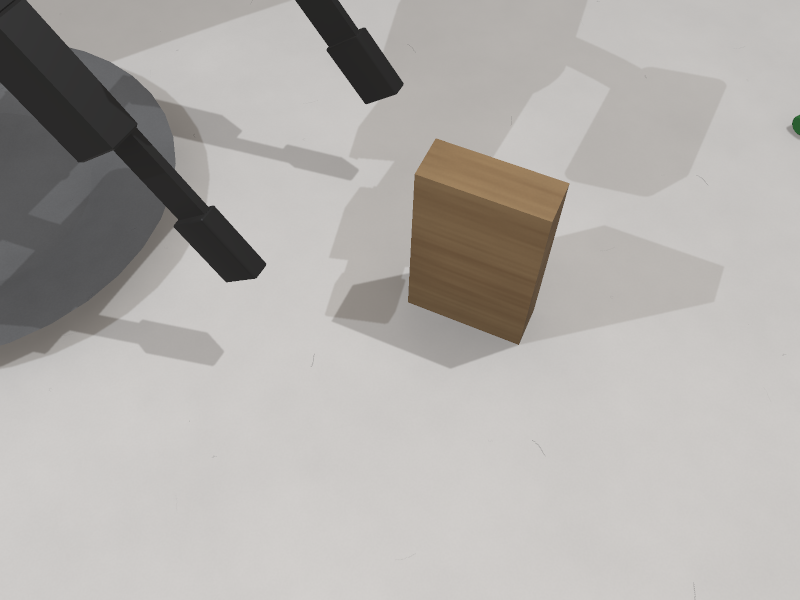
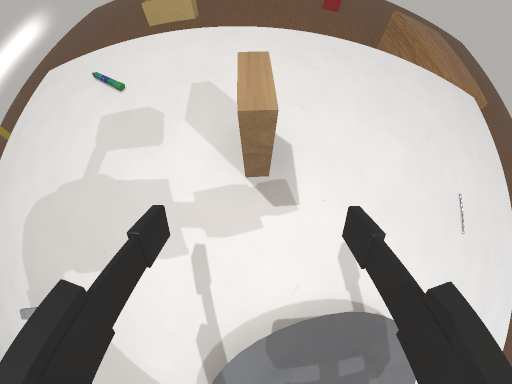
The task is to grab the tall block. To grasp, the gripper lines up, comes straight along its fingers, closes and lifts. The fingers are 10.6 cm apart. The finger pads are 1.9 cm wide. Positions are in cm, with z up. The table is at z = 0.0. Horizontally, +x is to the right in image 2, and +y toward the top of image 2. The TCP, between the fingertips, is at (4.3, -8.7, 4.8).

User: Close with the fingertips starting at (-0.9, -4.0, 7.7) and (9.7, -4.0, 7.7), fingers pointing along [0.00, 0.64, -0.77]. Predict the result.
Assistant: It's held firmly, and lifts cleanly.
